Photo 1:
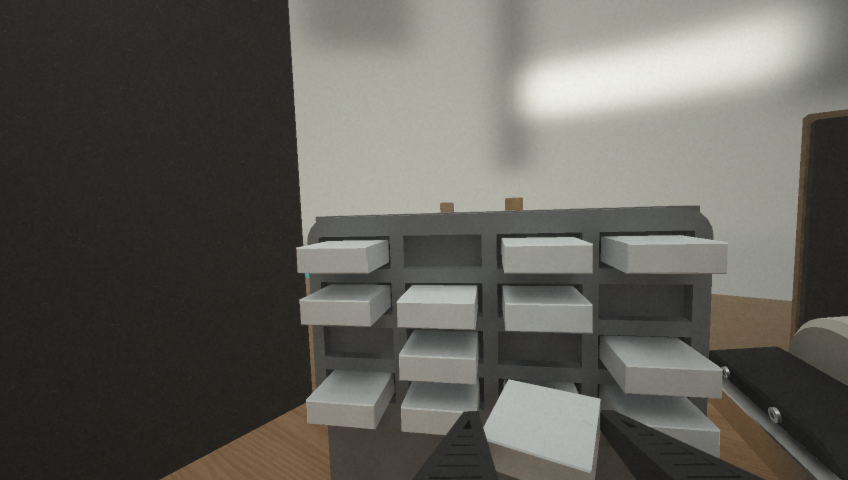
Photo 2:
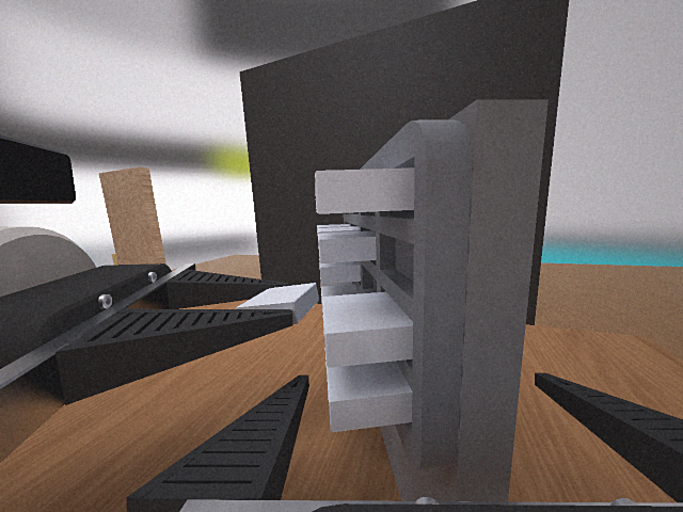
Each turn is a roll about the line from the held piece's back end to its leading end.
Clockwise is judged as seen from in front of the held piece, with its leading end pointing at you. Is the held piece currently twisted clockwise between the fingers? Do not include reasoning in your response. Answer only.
Yes

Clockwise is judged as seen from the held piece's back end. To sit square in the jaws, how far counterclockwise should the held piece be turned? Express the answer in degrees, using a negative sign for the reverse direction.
-5

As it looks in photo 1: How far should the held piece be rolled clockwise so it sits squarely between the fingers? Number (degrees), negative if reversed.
5

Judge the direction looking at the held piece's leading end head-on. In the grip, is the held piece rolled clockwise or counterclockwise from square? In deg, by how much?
5 deg clockwise

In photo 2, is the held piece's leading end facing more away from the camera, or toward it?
Toward
